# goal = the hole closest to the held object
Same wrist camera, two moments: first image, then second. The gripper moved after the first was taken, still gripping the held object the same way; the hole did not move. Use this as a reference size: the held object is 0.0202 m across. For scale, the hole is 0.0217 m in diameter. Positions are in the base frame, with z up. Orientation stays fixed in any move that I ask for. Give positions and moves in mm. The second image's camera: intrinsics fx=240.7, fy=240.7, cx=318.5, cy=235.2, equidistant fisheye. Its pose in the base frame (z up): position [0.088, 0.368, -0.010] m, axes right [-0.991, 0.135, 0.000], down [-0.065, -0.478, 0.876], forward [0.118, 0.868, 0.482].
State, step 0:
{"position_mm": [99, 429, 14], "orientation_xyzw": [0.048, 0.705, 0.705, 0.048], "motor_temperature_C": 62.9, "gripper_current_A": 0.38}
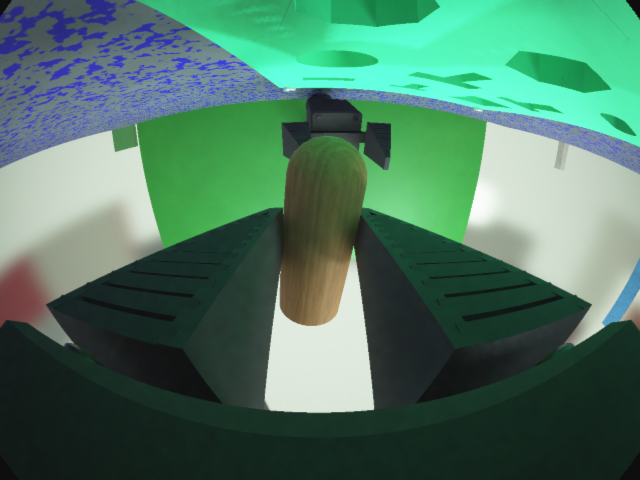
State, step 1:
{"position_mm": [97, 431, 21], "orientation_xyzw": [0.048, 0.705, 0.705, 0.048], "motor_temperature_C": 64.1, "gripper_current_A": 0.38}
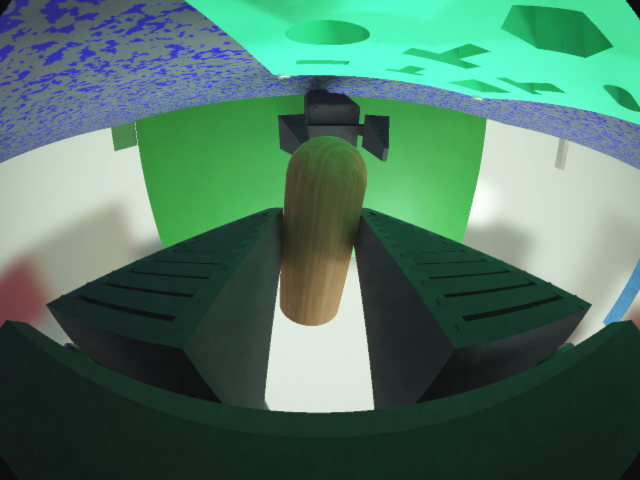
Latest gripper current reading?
0.38 A

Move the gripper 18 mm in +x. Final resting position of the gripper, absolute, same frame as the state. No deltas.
[115, 431, 21]

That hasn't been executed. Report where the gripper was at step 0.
[99, 429, 14]
